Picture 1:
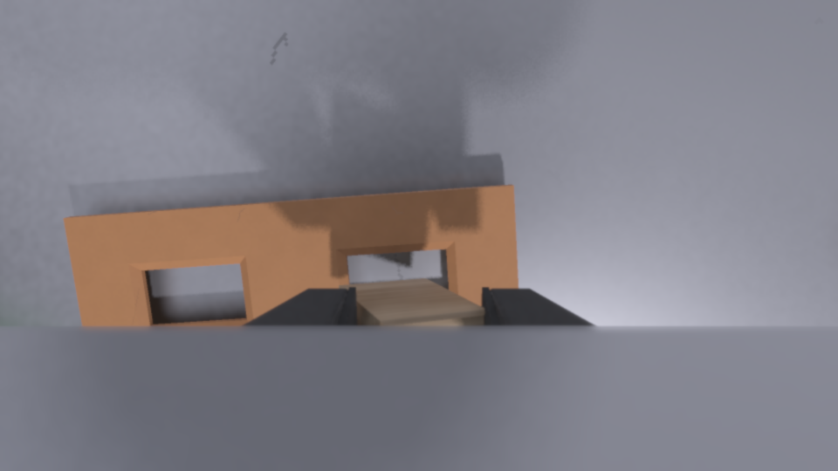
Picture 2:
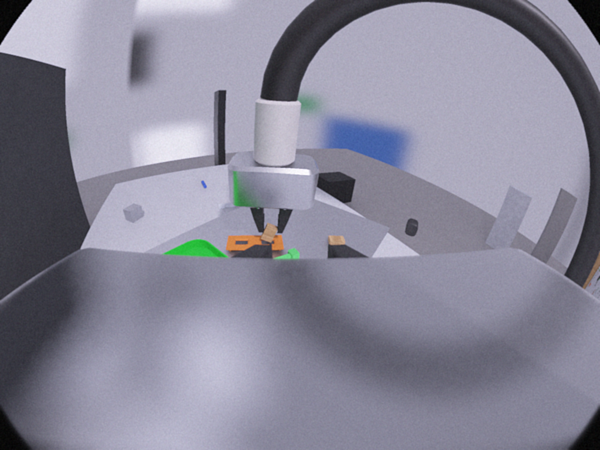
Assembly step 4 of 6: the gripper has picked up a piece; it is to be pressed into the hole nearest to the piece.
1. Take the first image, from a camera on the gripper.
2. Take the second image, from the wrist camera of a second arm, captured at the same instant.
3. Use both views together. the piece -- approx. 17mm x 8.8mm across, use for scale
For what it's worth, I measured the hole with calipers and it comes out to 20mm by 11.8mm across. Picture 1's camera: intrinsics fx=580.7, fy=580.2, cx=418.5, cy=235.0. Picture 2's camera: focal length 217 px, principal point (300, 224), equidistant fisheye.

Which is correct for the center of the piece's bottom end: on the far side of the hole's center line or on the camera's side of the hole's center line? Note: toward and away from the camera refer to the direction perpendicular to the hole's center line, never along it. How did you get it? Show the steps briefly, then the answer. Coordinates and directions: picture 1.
Picture 1: tip at (382, 303), hole at (398, 282)
Picture 2: tip at (265, 239), hole at (267, 241)
Let g be the gap along the axis, d the offset away from picture 1's camera, and s the offset to the right in picture 1
s ≈ -2.1 mm
In picture 1 it looks 4.4 mm out along the axis: 0.25 g + 0.97 d + 0.04 s = 4.4
In picture 2 it looks 3.0 mm out along the axis: 0.82 g - 0.56 d - 0.14 s = 3.0
Solving: g = 5.5 mm, d = 3.2 mm
So: far side

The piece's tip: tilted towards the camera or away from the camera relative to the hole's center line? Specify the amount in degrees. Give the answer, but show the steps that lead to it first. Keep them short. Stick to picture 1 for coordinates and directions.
Tip at (382, 303)
10 mm back along its center line: (399, 316)
If it were straight, that would be at (378, 319)
The difference has a component of 6.3 px towards the camera
At about 5.53 px/mm, that's 6.3 / 5.53 = 1.1 mm
Its tail end leans asin(1.1 / 10) = 6° that way, so its tip points away from the camera
So: away, 6°

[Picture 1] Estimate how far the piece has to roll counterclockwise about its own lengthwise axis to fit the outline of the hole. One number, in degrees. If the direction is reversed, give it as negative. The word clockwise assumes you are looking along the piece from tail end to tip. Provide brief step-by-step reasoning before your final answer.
Across its tip, its midline runs from (382, 284) to (382, 322)
Matched to the hole, that would run from (380, 284) to (384, 322)
So it's rolled about 4° clockwise
So: 4

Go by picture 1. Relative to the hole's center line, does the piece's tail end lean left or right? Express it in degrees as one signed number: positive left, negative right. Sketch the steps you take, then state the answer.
Tip at (382, 303)
10 mm back along its center line: (399, 316)
If it were straight, that would be at (378, 319)
The difference has a component of 20.3 px right
At about 5.75 px/mm, that's 20.3 / 5.75 = 3.5 mm
Its tail end leans asin(3.5 / 10) = 20° that way, so its tip points left
So: -20

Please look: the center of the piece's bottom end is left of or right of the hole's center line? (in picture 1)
left
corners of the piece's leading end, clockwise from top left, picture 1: (341, 288), (420, 281), (420, 318), (342, 326)
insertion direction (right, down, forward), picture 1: [0.01, -0.17, 0.99]
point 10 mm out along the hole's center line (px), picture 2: (267, 236)
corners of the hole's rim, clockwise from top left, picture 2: (261, 239), (273, 239), (274, 243), (261, 243)
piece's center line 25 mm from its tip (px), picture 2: (272, 226)
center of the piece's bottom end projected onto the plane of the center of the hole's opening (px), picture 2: (265, 242)
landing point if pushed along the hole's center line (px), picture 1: (384, 295)
